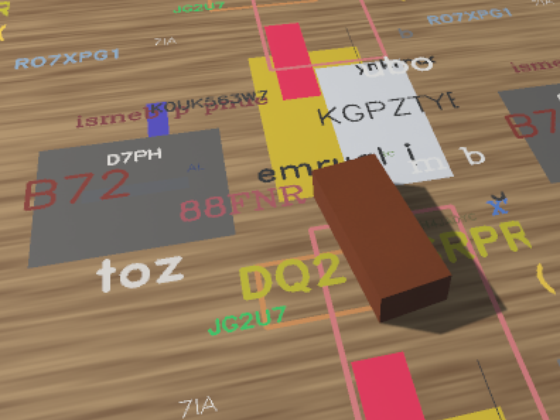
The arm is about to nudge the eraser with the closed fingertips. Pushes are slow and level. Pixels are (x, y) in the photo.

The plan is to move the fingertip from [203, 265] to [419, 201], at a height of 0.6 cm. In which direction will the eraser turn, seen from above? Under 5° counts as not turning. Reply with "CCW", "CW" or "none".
CW
